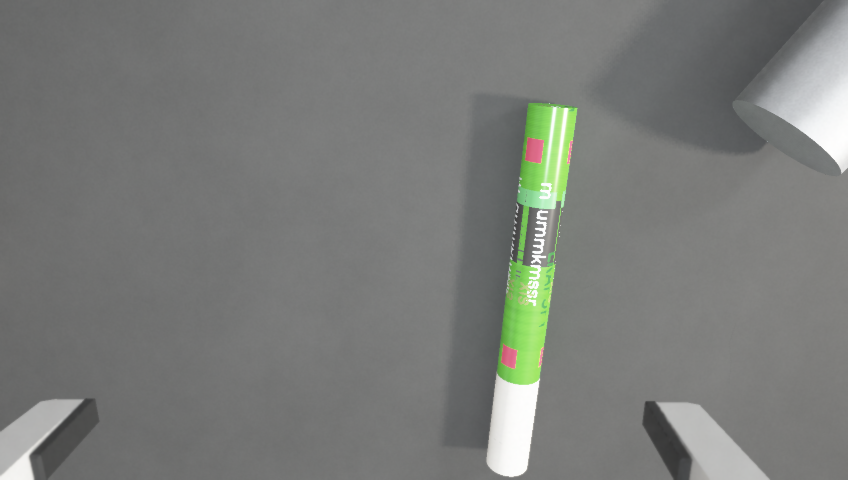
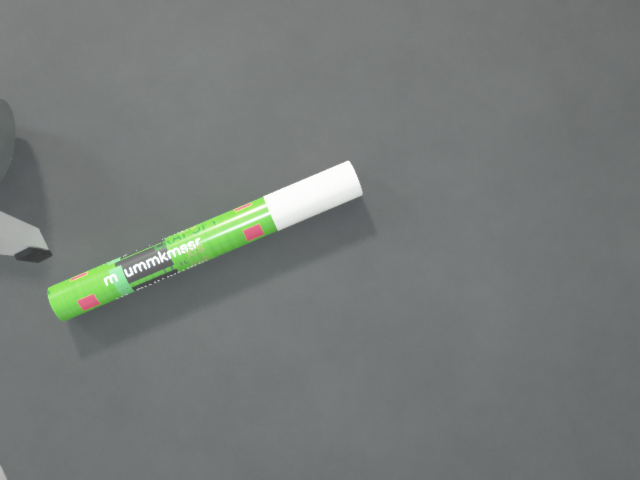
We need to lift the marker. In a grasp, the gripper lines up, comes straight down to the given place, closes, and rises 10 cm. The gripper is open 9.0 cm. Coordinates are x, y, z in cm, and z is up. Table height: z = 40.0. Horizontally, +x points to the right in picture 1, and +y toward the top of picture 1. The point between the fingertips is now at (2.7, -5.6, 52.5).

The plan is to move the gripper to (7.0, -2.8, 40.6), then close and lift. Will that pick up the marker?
Yes.

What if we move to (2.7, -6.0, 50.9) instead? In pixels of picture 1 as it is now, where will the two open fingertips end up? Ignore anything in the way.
(145, 381) and (612, 383)

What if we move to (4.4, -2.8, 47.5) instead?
(263, 180) and (654, 180)

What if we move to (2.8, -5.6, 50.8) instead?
(149, 357) and (615, 359)
